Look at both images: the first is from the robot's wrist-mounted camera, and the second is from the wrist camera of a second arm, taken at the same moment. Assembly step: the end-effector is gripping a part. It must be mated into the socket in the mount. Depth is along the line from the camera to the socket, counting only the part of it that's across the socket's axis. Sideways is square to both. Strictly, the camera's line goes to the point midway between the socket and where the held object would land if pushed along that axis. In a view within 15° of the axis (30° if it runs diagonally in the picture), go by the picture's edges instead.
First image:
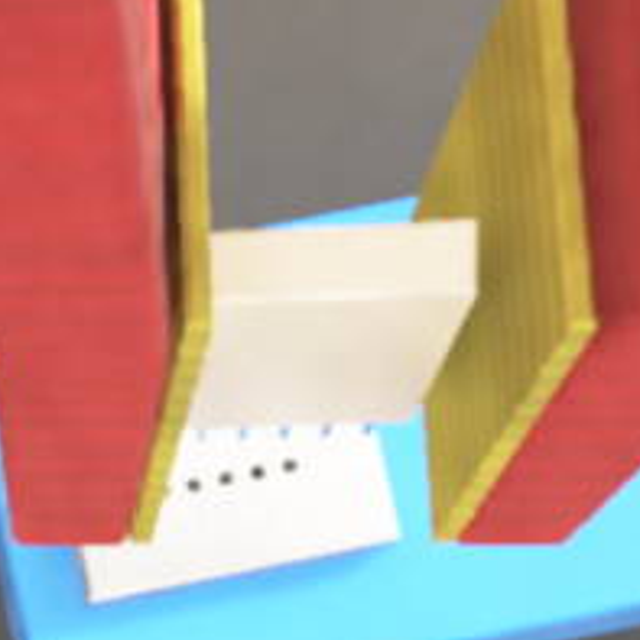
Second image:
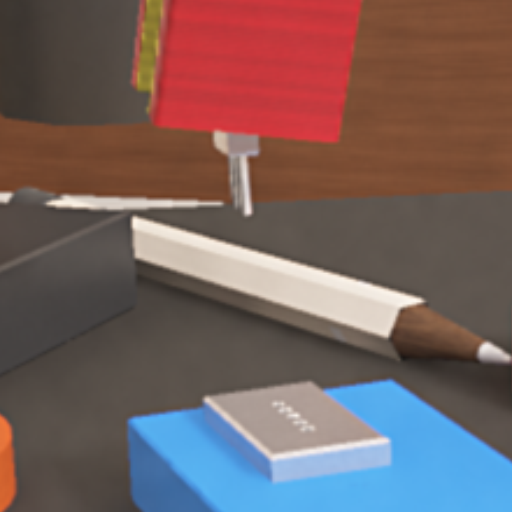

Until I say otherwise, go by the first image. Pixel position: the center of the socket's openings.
(225, 478)
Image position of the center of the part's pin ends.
(282, 432)
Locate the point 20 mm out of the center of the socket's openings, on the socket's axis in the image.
(275, 388)
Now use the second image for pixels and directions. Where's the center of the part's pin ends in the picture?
(242, 209)
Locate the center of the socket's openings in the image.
(292, 416)
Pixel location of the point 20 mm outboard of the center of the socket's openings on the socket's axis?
(286, 256)
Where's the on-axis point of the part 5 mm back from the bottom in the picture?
(238, 167)
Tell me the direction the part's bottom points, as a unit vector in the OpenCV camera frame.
[0.11, 0.98, 0.17]
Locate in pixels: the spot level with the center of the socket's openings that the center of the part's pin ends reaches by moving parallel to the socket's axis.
(251, 417)
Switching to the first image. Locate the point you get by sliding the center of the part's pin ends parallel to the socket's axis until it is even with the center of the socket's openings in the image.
(216, 540)
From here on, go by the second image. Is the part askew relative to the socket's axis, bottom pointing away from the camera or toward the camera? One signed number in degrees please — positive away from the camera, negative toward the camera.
-7
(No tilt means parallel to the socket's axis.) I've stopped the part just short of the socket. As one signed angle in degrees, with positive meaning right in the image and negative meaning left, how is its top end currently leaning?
-3°
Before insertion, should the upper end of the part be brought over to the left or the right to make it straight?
right
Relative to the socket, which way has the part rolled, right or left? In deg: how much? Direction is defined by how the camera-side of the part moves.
Left, 12°
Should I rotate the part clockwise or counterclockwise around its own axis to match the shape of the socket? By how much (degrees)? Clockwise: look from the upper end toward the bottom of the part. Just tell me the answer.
Counterclockwise, 12°
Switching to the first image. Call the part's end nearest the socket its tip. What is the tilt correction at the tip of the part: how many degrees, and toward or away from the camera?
5° toward the camera
